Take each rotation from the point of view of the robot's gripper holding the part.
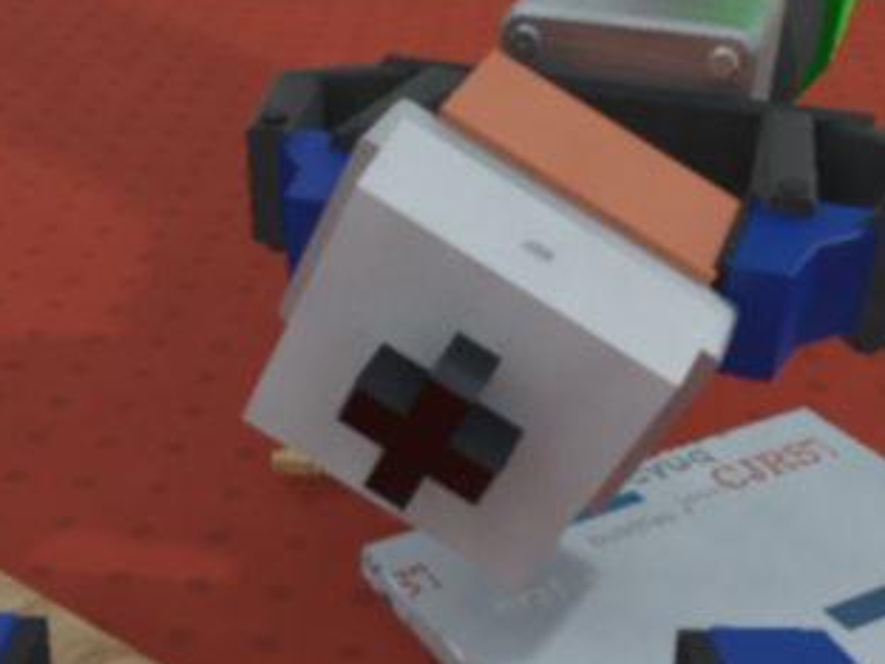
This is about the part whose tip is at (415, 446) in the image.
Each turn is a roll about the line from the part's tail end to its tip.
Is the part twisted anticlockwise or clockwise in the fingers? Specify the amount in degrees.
25° anticlockwise
